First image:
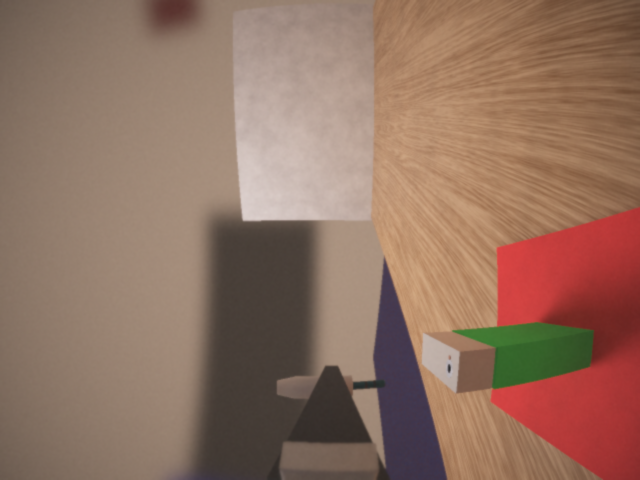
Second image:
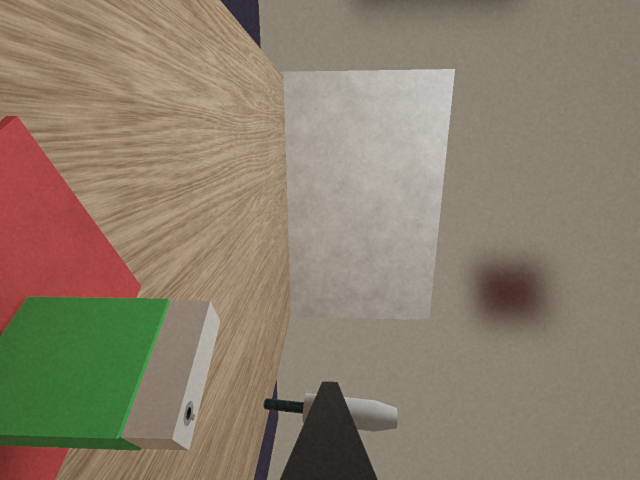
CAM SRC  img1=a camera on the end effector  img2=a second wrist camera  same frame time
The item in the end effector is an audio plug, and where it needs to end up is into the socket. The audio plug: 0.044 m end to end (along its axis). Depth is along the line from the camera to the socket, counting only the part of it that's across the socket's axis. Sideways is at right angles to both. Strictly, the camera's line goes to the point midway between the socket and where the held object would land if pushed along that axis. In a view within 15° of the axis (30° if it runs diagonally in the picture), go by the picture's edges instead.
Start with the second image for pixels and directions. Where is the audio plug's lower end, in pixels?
(264,403)
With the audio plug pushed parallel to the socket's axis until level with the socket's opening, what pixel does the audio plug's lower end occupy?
(185,401)
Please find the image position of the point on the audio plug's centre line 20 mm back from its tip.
(322,410)
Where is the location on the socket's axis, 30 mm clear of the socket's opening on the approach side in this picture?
(273,415)
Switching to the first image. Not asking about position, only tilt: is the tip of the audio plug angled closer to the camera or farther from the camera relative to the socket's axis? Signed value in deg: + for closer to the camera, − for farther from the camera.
-4
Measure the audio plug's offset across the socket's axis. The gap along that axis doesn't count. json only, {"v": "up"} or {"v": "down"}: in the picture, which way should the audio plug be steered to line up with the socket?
{"v": "up"}
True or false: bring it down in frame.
False
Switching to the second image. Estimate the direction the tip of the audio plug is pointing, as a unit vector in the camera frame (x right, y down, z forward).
[-0.99, -0.05, 0.12]
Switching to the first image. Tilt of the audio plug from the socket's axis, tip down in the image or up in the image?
up
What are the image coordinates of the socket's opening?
(449,368)
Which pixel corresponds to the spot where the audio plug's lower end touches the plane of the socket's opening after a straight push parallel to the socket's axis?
(446,379)
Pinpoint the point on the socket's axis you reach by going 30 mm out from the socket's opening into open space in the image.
(380,372)
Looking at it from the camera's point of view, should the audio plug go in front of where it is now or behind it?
front
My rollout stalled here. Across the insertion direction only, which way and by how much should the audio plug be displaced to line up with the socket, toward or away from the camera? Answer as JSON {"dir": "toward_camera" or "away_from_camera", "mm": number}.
{"dir": "toward_camera", "mm": 4}
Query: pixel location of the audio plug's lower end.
(384,383)
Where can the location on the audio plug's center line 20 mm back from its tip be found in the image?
(336,386)
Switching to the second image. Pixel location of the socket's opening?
(188,413)
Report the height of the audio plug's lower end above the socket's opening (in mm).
27
